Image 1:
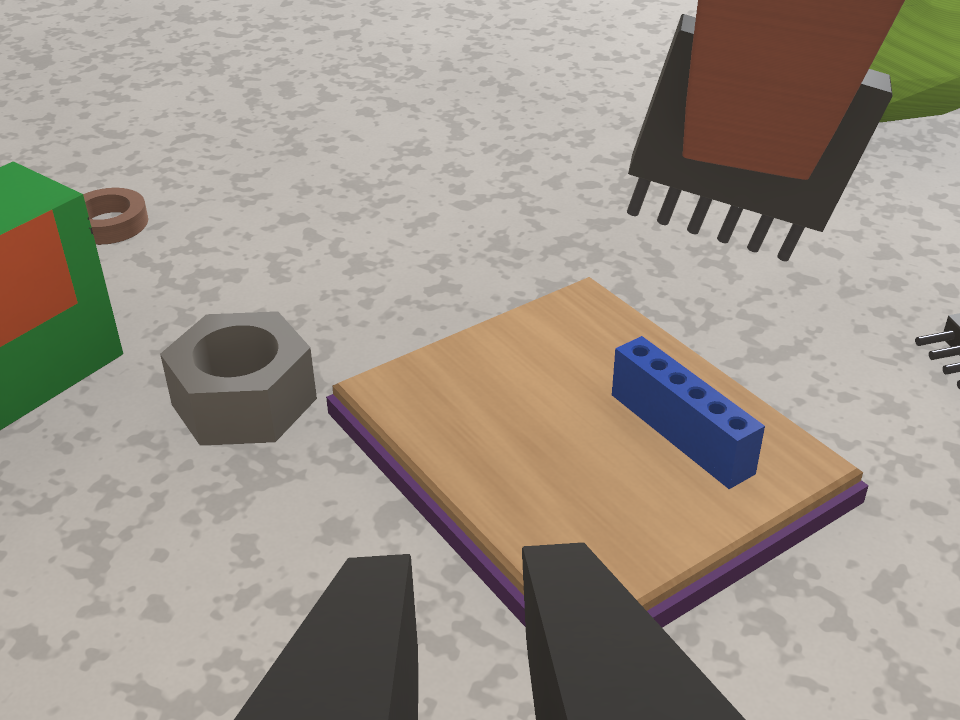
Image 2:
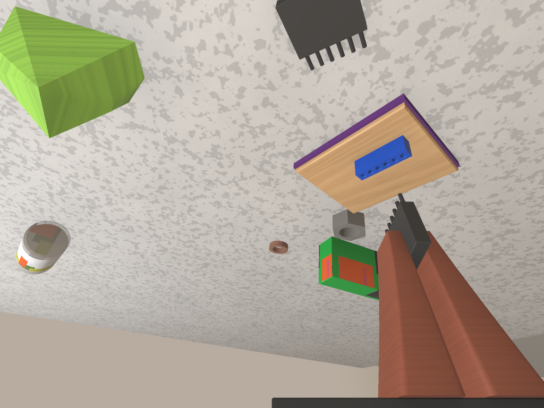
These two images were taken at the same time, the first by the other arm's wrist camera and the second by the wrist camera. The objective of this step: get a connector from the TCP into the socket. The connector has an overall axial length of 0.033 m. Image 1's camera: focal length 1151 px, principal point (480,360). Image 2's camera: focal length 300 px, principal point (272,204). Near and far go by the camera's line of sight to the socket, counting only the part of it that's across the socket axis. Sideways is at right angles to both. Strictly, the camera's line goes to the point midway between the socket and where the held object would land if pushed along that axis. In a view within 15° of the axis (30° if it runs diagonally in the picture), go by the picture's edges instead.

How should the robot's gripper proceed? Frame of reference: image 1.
Swing the connector's tail end 13 degrees left and 3 degrees away from the camera, pivoting on its leading end. Twist it 43 degrees clockwise, as seen from its tail end. Shift the connector 1.7 mm away from the camera. Then push it straight in.
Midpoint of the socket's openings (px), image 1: (687,385)
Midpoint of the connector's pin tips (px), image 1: (707,235)
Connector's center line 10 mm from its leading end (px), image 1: (729,184)
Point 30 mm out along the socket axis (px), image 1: (705,244)
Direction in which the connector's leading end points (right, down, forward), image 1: [-0.20, 0.71, 0.67]
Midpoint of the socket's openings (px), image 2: (382,166)
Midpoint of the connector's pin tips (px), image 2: (392,213)
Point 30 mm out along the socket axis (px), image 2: (388,208)
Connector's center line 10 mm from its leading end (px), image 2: (397,227)
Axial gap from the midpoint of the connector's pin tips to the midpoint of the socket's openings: 32.9 mm
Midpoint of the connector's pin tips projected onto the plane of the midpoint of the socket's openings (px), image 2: (385,166)
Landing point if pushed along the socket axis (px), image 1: (687,391)
